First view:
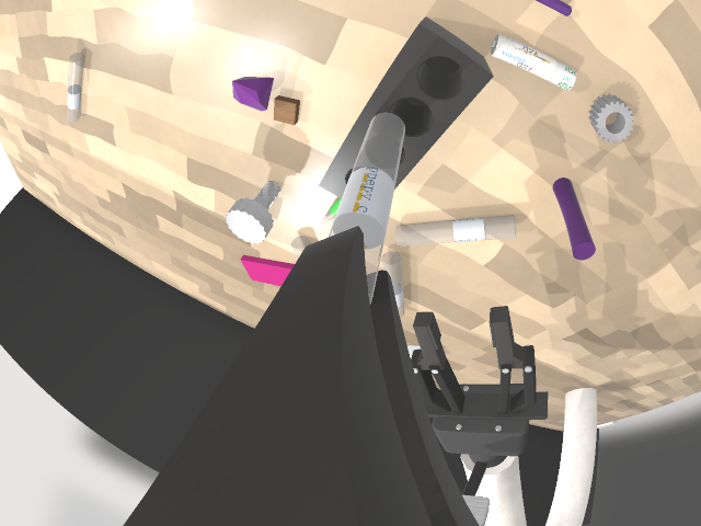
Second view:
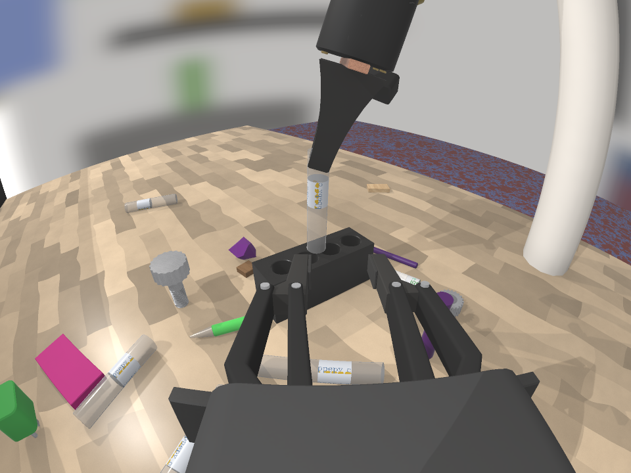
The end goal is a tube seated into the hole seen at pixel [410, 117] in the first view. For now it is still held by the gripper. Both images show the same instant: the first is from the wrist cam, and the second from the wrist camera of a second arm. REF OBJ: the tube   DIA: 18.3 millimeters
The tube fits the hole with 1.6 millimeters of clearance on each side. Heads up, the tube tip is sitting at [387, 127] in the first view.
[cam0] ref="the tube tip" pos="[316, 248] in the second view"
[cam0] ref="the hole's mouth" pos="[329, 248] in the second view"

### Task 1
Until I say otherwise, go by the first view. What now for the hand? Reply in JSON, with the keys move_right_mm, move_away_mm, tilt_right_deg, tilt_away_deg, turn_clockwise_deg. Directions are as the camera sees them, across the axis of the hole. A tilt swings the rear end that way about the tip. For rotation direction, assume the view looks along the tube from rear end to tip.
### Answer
{"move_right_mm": 9.2, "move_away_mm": -9.7, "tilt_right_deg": -4, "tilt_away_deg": -2, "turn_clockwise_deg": 0}
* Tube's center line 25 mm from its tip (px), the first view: [380, 152]
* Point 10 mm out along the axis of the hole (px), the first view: [408, 125]
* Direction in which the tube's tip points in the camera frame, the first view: [0.22, -0.80, 0.56]
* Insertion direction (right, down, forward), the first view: [0.28, -0.76, 0.59]
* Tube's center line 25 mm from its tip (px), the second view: [316, 227]
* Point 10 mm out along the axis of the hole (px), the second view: [330, 239]
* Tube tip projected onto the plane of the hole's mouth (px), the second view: [316, 249]
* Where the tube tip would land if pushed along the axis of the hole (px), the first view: [388, 126]
